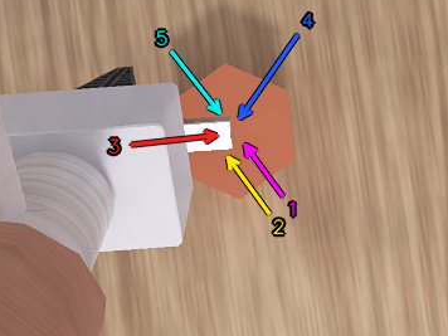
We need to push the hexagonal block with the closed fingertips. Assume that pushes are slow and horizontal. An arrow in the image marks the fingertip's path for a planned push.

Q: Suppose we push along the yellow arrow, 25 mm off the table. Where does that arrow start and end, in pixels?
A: From (268, 212) to (228, 157)

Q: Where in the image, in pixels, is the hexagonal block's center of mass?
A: (234, 131)

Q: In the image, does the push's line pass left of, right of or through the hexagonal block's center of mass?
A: Left of it

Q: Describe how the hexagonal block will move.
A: It slides, and turns clockwise by about 20° (seen from above).
